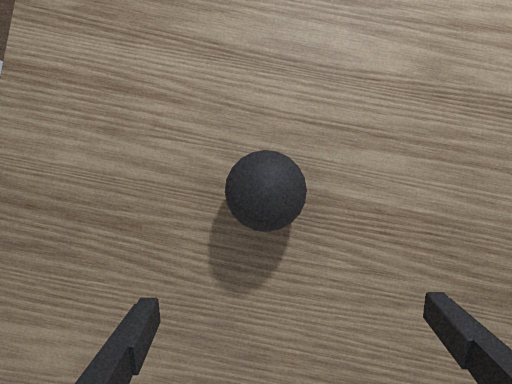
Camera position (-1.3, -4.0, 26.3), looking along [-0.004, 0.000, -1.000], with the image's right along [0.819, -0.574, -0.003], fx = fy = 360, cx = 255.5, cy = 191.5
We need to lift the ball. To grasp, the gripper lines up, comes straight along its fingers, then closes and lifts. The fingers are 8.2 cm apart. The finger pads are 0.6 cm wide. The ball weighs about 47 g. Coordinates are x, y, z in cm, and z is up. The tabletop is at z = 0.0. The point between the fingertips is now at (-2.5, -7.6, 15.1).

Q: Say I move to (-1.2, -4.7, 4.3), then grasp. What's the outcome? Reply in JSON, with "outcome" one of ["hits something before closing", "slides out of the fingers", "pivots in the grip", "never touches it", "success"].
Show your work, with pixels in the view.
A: Open fingertips: (196, 202) and (331, 199)
Their height above the table: 4.3 cm
Way in: clear.
The fingers overlap it by 0.9 cm from their tips.
They meet a corner or a slope.
That's too steep for friction to hold.
Answer: {"outcome": "slides out of the fingers"}
